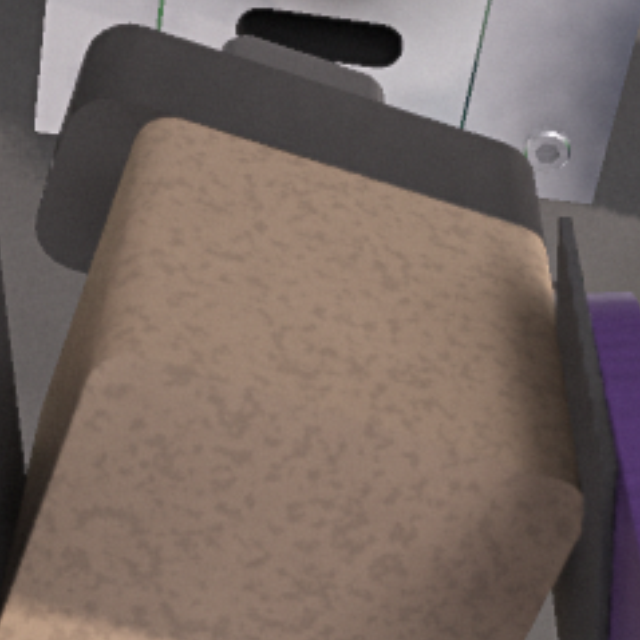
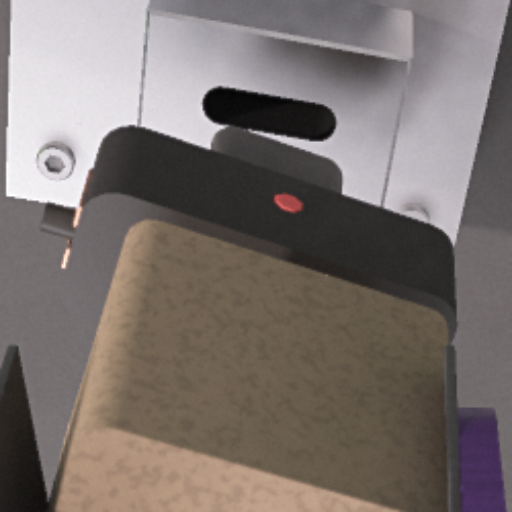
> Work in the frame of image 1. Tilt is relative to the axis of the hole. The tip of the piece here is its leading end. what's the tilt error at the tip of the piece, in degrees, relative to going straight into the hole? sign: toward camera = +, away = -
-4°
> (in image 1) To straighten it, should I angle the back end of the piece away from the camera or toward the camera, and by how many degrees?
Away from the camera, 4 degrees
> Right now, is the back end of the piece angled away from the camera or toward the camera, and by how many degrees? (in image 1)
Toward the camera, 4 degrees
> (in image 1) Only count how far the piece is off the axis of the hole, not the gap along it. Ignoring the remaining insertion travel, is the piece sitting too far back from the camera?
No.
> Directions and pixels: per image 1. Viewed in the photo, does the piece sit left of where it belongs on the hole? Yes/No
Yes
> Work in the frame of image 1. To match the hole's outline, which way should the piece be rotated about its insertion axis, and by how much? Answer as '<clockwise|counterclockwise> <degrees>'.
counterclockwise 11
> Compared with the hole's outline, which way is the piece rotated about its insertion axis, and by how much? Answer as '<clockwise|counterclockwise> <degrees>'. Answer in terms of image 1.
clockwise 11
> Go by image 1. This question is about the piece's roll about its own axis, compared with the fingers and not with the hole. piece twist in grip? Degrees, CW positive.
+21°
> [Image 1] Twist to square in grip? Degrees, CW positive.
-21°
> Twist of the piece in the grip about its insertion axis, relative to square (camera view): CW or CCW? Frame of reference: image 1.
CW
